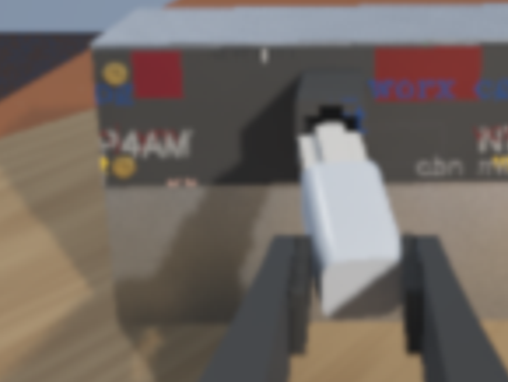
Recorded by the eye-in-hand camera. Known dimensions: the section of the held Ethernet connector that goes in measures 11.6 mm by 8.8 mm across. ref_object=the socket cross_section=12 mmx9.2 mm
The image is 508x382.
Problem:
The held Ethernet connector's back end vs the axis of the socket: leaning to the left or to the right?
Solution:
right
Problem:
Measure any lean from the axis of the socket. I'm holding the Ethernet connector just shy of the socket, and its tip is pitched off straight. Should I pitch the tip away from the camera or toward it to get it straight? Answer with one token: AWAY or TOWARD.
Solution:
AWAY
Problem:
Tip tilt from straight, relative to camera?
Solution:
13° toward the camera.
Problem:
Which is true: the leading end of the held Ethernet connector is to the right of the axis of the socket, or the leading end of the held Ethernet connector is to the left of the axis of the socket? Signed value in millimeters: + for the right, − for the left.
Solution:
-0.2
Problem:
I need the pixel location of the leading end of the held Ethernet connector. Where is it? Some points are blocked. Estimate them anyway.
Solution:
(329, 148)
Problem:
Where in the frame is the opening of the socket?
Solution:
(331, 131)
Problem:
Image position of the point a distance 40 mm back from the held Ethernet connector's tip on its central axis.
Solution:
(360, 280)
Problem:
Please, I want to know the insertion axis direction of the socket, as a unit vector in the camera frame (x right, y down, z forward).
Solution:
[0.00, -0.28, 0.96]
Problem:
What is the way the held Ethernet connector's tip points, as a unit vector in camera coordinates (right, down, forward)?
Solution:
[-0.15, -0.49, 0.86]
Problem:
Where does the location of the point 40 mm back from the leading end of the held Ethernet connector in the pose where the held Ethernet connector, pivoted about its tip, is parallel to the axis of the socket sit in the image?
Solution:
(322, 230)
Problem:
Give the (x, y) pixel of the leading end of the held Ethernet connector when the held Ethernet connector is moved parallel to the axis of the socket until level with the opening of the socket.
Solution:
(330, 131)
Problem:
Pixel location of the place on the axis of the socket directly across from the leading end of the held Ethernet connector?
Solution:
(329, 148)
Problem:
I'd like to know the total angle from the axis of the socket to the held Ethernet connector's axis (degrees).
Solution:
16°
